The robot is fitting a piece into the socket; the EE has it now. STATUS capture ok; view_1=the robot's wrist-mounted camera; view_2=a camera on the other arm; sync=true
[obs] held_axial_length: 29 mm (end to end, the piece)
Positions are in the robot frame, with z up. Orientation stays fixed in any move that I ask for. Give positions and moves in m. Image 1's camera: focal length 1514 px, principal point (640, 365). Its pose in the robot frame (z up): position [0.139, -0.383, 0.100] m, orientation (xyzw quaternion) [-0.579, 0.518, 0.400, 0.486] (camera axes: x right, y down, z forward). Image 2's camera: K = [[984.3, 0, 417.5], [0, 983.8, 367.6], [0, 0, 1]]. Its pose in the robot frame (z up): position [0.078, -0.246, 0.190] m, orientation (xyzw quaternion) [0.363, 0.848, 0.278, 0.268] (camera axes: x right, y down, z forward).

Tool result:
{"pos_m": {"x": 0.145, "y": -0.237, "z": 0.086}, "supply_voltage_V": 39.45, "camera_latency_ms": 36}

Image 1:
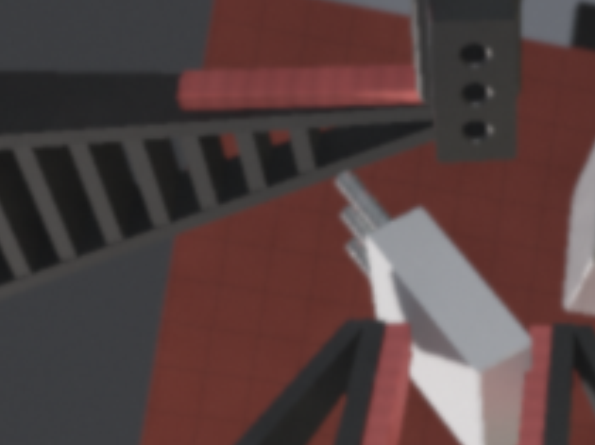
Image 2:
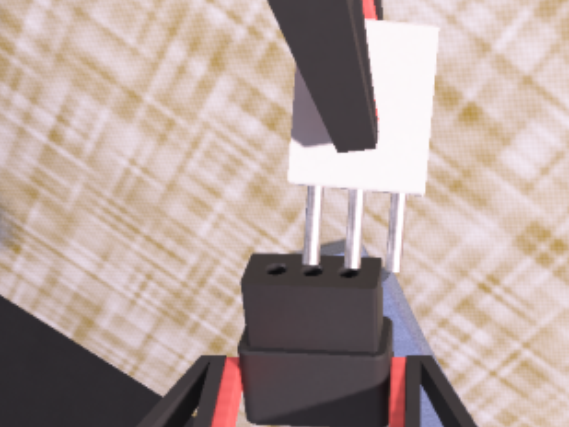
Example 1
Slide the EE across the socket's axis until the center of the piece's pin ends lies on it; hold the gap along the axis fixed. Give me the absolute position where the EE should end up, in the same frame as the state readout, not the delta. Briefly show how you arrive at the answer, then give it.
Now at {"x": 0.145, "y": -0.237, "z": 0.086}
Move by {"x": 0.007, "y": -0.007, "z": -0.012}
x: 0.145 + 0.007 = 0.152
y: -0.237 - 0.007 = -0.244
z: 0.086 - 0.012 = 0.074
=> {"x": 0.152, "y": -0.244, "z": 0.074}
